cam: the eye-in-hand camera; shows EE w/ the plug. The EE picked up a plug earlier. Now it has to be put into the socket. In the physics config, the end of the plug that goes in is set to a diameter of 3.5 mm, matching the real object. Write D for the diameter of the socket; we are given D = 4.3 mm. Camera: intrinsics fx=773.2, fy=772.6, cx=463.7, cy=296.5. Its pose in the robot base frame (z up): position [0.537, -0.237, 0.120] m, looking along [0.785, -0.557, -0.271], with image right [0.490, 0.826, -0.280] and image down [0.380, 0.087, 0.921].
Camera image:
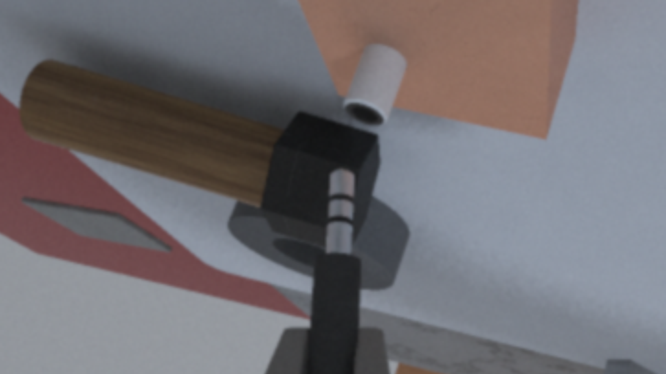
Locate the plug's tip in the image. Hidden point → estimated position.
(342, 172)
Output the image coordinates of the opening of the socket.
(364, 114)
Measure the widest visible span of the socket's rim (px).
29 px
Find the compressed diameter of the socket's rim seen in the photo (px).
12 px
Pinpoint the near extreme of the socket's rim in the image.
(366, 108)
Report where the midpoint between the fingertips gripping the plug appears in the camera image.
(335, 338)
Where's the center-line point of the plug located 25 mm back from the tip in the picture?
(334, 335)
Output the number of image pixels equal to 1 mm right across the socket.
6.7
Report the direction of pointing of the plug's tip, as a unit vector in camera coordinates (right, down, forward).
[0.00, -0.95, 0.31]
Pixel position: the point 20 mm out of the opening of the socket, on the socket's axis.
(321, 232)
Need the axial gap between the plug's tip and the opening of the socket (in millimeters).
10.3 mm
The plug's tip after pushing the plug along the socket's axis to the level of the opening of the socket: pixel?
(364, 113)
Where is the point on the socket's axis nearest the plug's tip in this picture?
(342, 173)
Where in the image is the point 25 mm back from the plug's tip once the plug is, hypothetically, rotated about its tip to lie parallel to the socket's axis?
(284, 329)
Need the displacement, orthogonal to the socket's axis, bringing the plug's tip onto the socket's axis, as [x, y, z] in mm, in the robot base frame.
[0.2, -0.1, 0.0]
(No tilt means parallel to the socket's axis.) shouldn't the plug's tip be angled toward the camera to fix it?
yes
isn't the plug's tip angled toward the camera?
no
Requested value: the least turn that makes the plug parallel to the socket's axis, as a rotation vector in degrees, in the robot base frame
[15, -7, 0]
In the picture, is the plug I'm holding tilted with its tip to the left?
Yes
